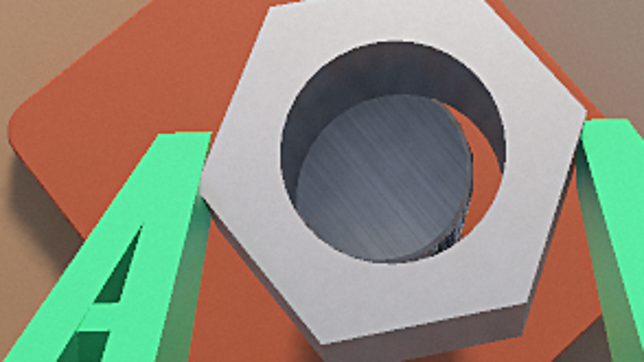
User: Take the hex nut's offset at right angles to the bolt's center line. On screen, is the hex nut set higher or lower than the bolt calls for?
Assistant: lower

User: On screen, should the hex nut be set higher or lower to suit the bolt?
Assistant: higher

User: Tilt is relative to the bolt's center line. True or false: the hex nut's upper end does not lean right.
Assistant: true

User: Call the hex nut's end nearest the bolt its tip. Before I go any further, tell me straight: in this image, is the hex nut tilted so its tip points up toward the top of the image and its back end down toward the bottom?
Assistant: No

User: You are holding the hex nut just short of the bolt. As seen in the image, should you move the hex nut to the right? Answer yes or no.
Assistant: No
